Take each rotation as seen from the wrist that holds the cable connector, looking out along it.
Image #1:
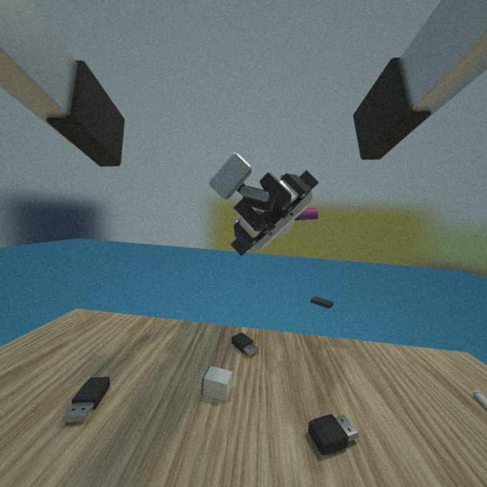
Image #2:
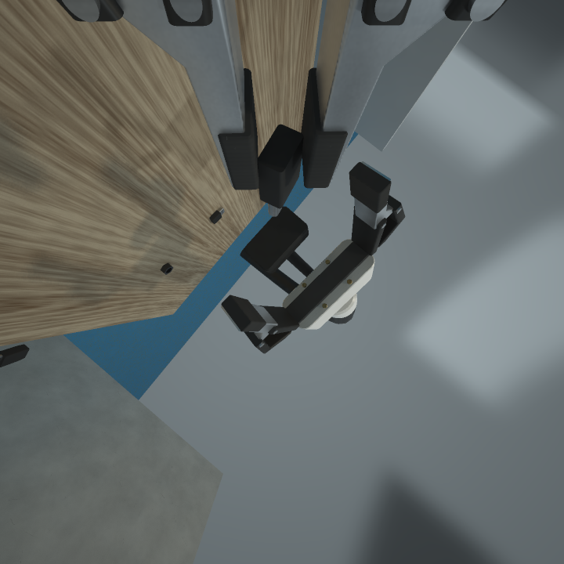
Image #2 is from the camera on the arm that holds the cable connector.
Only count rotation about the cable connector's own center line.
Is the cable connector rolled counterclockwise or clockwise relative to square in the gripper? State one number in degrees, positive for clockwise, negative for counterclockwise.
29.3

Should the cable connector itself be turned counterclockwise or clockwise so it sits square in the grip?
Counterclockwise
